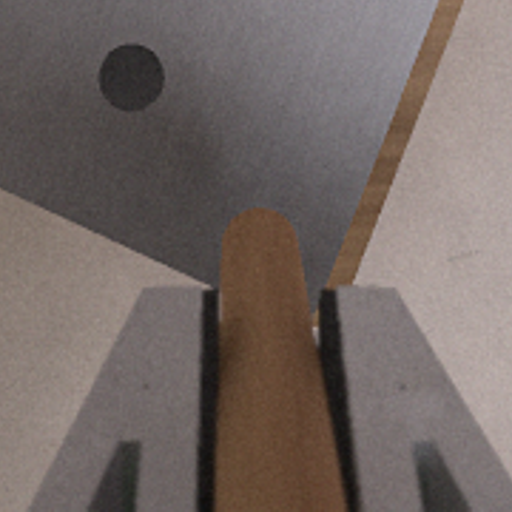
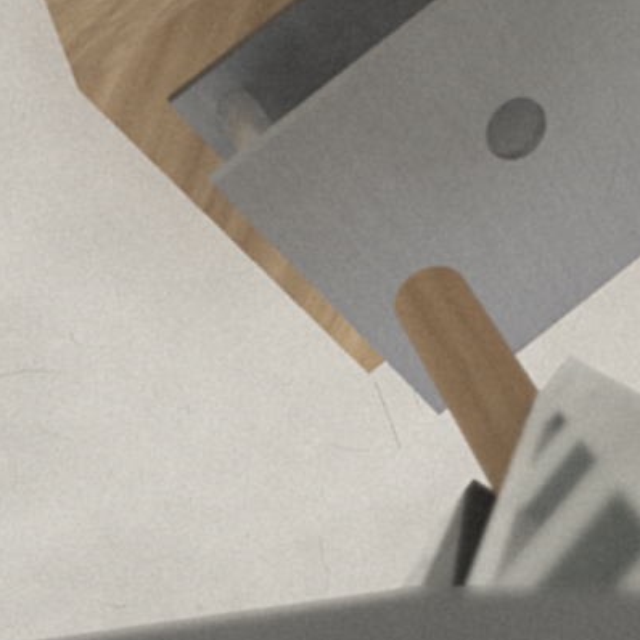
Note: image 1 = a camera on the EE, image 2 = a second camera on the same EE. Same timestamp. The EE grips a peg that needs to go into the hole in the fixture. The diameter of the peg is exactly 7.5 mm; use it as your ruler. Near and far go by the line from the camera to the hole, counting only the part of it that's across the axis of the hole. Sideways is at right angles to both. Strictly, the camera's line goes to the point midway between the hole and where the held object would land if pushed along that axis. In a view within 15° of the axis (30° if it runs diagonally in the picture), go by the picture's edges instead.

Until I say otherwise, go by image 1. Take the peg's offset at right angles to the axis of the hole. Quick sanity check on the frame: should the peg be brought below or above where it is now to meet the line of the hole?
Above
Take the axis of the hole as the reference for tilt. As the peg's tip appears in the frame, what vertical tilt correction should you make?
Tip tilted down
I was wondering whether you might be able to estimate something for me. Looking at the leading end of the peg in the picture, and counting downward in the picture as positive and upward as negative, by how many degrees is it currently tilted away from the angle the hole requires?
-2°
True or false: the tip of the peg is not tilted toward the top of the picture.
False
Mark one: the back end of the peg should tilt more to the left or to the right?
left
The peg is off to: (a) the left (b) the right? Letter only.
b
